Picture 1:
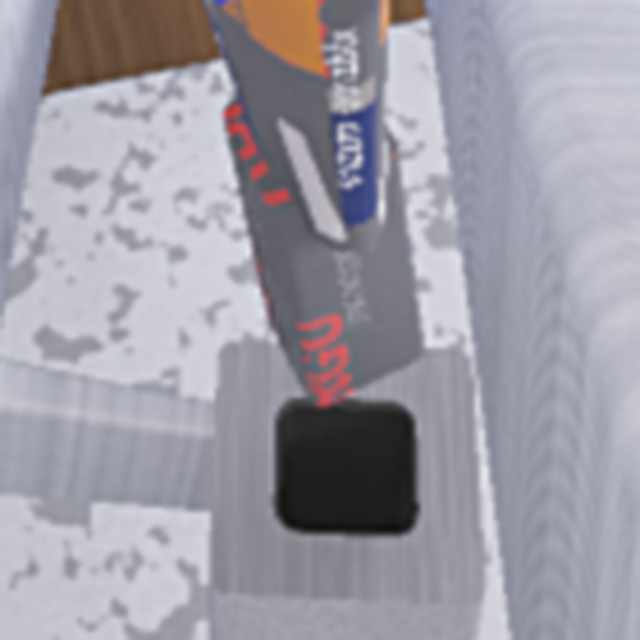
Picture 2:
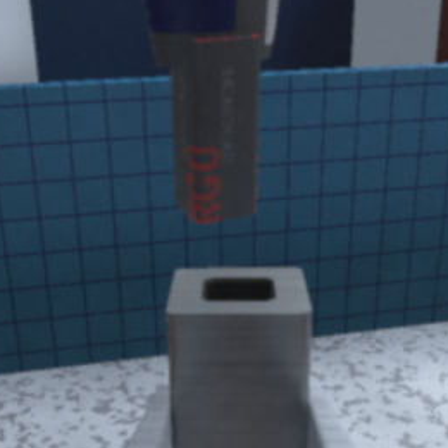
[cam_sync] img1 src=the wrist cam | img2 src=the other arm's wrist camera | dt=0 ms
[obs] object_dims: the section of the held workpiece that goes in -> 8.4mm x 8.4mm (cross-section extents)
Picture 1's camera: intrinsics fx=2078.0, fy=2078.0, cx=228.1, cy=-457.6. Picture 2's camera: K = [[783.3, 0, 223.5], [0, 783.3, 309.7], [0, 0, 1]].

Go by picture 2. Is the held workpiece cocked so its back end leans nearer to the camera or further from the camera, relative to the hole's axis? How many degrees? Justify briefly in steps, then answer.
If it were straight, the held workpiece would be seen about 76° from end-on
It's seen about 68° from end-on
Its back end leans 76 - 68 = 8° nearer to the camera, so its tip points further from the camera
Final answer: 8° nearer
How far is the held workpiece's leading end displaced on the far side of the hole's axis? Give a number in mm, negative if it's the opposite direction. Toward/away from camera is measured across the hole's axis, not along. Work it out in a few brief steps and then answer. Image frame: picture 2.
Picture 2: tip at (215, 208), hole at (238, 289)
Picture 1: tip at (345, 332), hole at (345, 465)
Let g be the gap along the axis, d the offset away from picture 2's camera, and s the offset to the right in picture 2
s ≈ -2.8 mm
In picture 2 it looks 10.1 mm out along the axis: 0.94 g + 0.33 d = 10.1
In picture 1 it looks -0.7 mm across the axis (right is positive): 1.0 d + 0.09 s = -0.7
Solving: g = 10.9 mm, d = -0.4 mm
Final answer: -0.4
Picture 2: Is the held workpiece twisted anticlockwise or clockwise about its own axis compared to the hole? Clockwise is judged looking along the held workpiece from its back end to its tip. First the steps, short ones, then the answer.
Across its tip, its midline runs from (186, 213) to (243, 203)
Matched to the hole, that would run from (183, 208) to (247, 208)
So it's rolled about 26° anticlockwise
Final answer: anticlockwise
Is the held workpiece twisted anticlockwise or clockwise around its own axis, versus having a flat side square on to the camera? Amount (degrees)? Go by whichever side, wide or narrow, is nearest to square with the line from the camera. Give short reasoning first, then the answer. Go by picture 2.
Across its tip, its midline runs from (186, 213) to (243, 203)
Square to the camera, that would run from (183, 208) to (247, 208)
So it's rolled about 24° anticlockwise
Final answer: 24° anticlockwise
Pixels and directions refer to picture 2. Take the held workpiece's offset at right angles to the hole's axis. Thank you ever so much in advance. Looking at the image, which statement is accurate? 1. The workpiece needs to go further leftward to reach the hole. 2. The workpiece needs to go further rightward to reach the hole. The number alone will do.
2
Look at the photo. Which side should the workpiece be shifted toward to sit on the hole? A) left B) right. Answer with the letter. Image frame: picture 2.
B
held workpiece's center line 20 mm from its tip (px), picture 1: (310, 141)
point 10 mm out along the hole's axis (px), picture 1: (352, 381)
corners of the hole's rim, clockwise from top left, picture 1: (281, 401), (409, 407), (413, 532), (279, 526)
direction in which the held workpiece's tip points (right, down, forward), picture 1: [0.13, 0.79, 0.60]
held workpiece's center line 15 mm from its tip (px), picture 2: (214, 87)
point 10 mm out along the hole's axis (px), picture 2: (238, 214)
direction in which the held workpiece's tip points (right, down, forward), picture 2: [0.00, 0.87, 0.49]
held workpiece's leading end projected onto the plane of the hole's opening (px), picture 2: (216, 290)
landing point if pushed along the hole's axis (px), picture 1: (338, 424)
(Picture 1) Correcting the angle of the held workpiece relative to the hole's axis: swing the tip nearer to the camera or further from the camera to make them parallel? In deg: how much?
1° nearer
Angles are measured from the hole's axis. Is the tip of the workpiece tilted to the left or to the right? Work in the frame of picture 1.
The tip is tilted to the right.
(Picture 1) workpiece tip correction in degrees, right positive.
-8
